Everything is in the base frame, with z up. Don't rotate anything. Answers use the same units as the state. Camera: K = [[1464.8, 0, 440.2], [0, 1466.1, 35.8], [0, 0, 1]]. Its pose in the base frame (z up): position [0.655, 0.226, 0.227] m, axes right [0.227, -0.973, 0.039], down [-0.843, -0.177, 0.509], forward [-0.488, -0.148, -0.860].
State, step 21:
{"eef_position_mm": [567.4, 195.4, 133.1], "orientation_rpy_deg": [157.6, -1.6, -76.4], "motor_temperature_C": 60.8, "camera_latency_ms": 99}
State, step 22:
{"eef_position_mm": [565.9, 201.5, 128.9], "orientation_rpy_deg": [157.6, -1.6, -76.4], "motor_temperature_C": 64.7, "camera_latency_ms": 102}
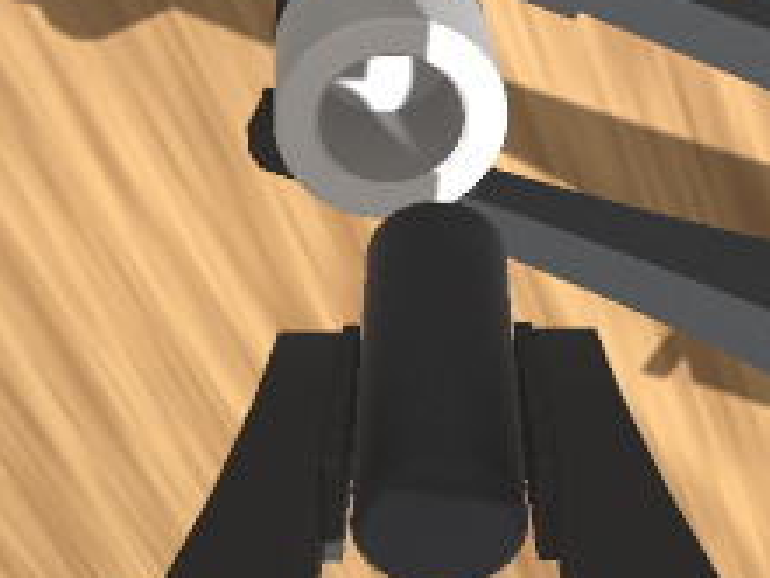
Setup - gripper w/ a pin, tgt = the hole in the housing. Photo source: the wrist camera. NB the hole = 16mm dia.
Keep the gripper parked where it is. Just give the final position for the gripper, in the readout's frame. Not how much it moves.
[565.9, 201.5, 128.9]
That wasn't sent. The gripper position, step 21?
[567.4, 195.4, 133.1]
